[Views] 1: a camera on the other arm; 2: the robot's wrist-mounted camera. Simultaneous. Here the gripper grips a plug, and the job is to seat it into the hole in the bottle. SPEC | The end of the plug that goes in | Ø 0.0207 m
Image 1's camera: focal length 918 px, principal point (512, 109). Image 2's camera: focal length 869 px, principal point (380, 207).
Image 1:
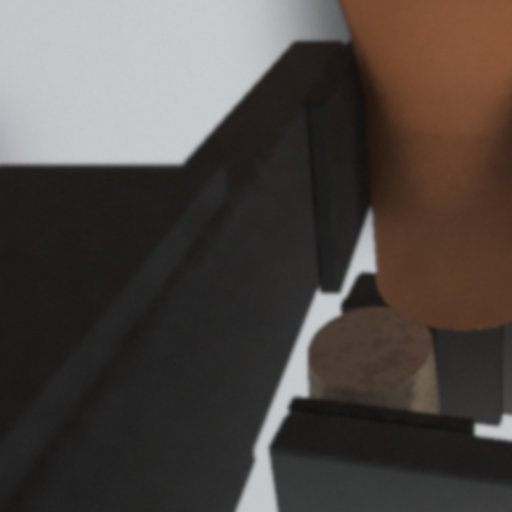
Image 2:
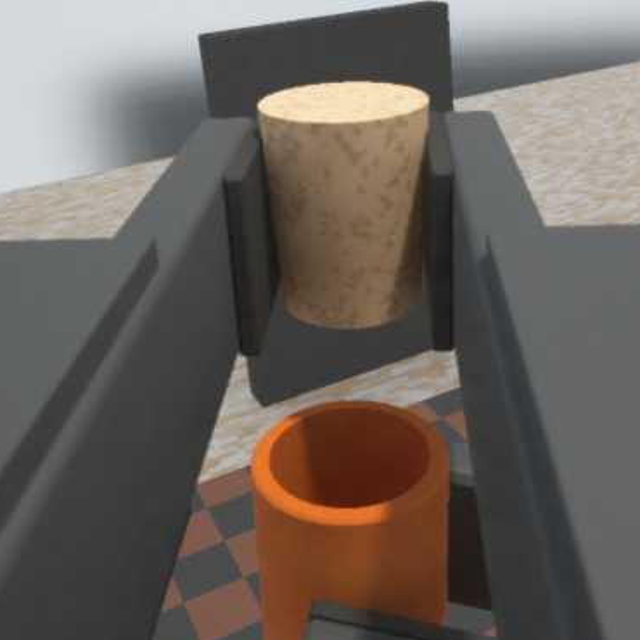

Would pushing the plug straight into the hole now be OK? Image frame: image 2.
No. Shift the plug 1.0 mm left and 15.2 mm closer to the camera. Then guide it straight in.
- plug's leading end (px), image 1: (370, 346)
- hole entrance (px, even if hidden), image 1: (466, 273)
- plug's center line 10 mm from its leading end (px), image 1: (373, 396)
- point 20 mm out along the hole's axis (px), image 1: (468, 381)
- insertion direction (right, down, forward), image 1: [0.01, -0.90, -0.43]
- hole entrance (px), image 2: (349, 453)
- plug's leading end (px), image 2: (352, 296)
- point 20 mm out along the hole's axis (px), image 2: (345, 316)
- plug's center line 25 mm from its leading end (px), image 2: (344, 123)
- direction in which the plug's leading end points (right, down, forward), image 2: [0.03, 0.94, 0.35]
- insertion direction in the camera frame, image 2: [0.01, 0.93, 0.36]
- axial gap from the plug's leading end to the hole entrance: 15.1 mm
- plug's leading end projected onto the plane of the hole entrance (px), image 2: (355, 389)
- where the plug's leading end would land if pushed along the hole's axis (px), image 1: (363, 264)
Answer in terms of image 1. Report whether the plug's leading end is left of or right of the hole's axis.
left
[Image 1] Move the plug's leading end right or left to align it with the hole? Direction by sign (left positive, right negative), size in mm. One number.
-14.7
